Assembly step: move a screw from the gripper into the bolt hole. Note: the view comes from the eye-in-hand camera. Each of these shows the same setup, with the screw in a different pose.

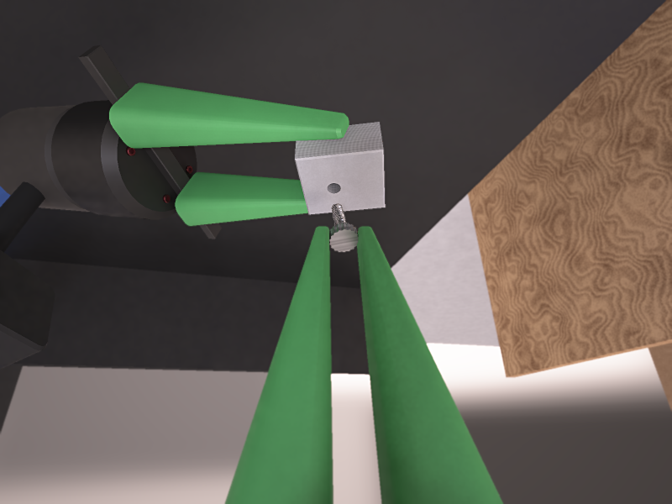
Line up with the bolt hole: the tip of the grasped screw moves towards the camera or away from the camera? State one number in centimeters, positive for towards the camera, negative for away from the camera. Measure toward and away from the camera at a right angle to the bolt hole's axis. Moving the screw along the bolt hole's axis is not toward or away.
0.3

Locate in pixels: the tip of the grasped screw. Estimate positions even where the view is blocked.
(336, 207)

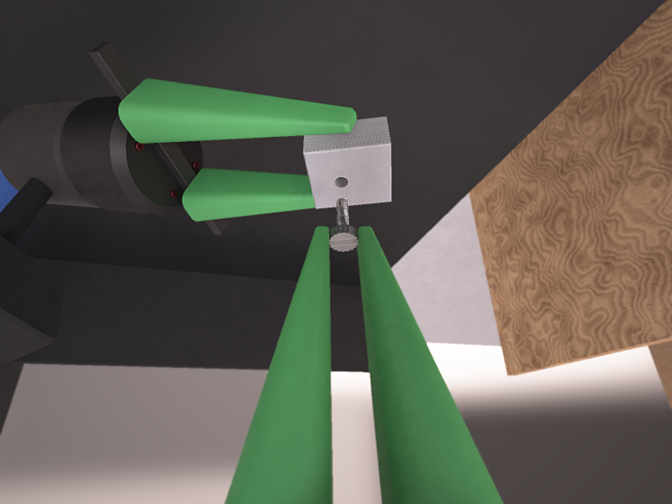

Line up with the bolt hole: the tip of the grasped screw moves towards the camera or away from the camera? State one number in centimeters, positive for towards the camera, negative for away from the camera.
0.0

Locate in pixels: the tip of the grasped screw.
(342, 201)

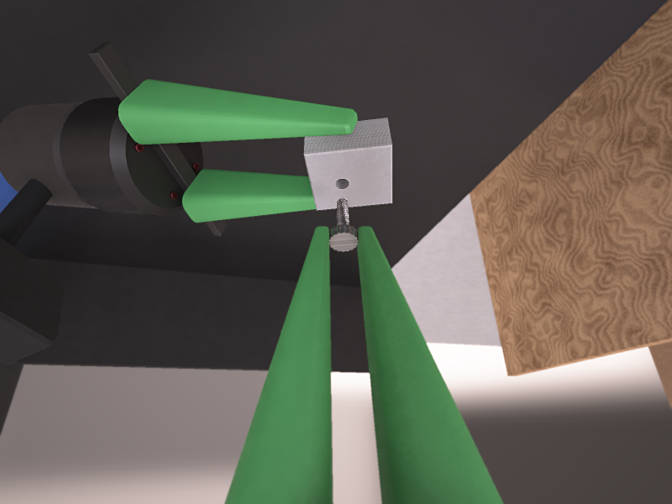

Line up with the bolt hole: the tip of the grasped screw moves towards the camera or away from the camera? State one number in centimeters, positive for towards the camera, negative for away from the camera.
0.0

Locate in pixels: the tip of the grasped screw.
(342, 201)

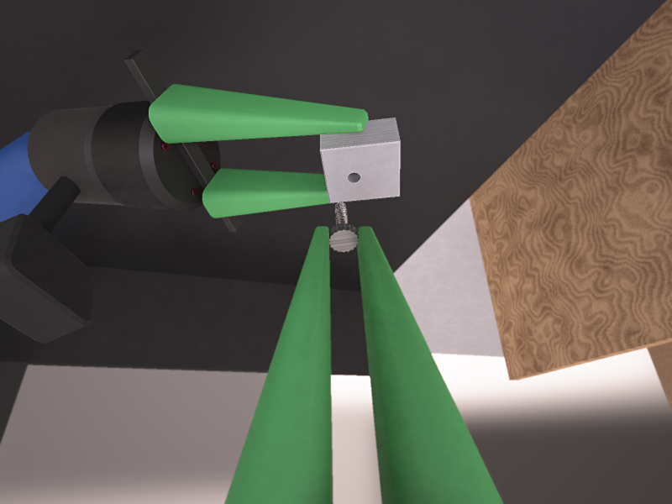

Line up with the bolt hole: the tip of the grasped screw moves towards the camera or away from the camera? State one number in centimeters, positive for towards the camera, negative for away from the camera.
-0.6

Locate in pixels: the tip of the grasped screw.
(340, 206)

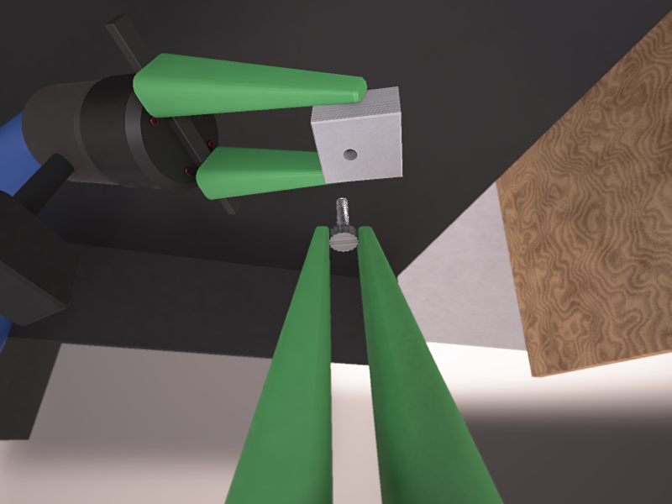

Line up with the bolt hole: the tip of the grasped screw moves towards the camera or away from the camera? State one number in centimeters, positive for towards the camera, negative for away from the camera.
1.0

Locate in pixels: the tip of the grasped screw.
(342, 201)

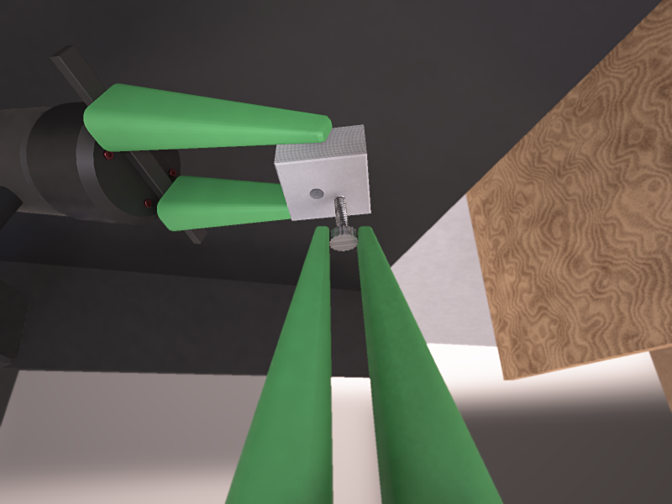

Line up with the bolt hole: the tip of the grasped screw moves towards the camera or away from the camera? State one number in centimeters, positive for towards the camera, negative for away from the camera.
0.1

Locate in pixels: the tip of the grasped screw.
(339, 199)

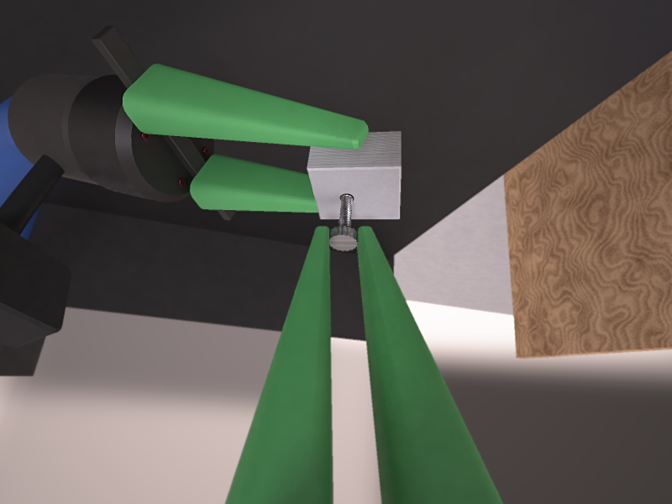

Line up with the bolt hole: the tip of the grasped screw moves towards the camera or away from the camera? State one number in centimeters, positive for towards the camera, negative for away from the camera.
0.0

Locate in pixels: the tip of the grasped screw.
(347, 198)

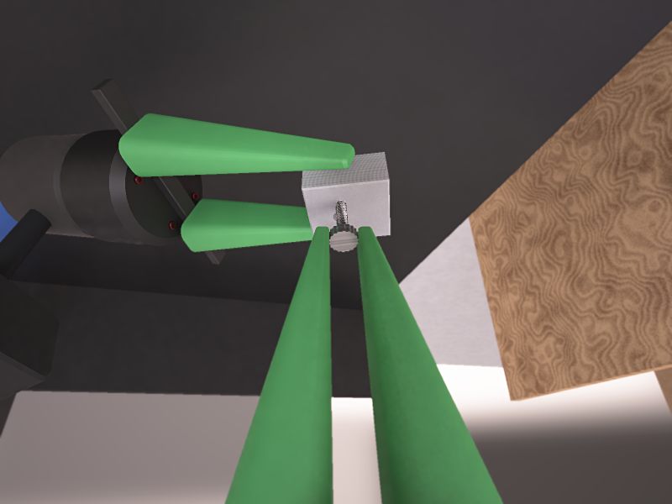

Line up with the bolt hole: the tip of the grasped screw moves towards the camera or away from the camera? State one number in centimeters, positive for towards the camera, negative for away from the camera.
-0.8

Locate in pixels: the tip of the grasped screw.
(340, 204)
